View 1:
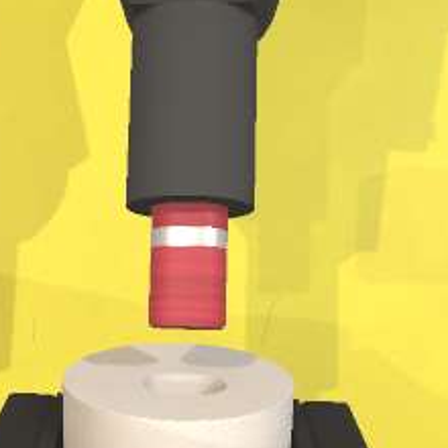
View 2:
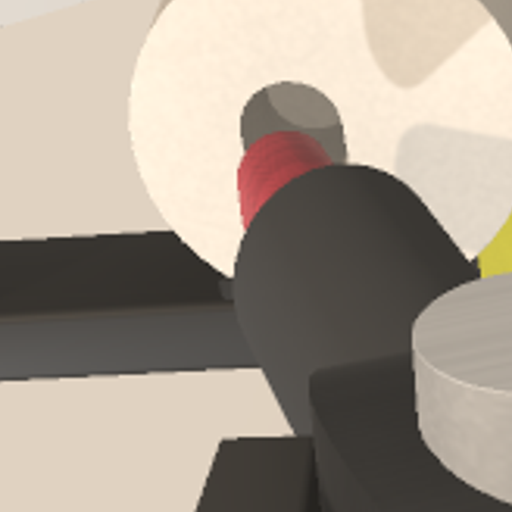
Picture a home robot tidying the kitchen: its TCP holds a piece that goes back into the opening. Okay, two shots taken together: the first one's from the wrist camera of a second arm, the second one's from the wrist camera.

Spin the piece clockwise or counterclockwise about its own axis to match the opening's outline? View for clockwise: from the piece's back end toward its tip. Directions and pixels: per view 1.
Counterclockwise

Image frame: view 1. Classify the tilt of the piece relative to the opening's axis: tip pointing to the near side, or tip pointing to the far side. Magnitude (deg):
Near side, 19 deg

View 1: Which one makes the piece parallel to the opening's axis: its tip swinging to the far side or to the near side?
Far side

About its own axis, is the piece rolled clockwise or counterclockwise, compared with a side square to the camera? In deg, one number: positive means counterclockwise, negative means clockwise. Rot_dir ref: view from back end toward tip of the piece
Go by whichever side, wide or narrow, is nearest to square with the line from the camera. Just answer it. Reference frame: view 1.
-4

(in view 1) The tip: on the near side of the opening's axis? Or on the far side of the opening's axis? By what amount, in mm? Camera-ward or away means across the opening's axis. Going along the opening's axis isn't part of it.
Near side, 0.2 mm

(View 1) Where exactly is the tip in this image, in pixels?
(186, 327)

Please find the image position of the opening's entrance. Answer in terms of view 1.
(185, 383)

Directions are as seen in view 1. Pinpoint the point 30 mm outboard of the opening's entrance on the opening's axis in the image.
(190, 169)

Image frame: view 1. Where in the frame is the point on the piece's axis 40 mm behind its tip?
(194, 53)

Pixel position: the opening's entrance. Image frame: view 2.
(294, 147)

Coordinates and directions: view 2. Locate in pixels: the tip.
(284, 191)

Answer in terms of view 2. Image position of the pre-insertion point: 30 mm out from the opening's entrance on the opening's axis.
(260, 326)

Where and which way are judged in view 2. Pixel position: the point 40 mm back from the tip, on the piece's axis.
(437, 433)

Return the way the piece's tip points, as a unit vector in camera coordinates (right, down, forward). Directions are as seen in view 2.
[-0.34, -0.49, 0.80]

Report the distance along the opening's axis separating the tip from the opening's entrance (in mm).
8.3 mm

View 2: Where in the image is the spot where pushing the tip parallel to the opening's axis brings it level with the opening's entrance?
(292, 147)

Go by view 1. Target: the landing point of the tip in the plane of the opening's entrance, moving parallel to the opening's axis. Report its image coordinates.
(185, 384)

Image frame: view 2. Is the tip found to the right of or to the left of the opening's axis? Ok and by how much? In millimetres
Left, 0.2 mm
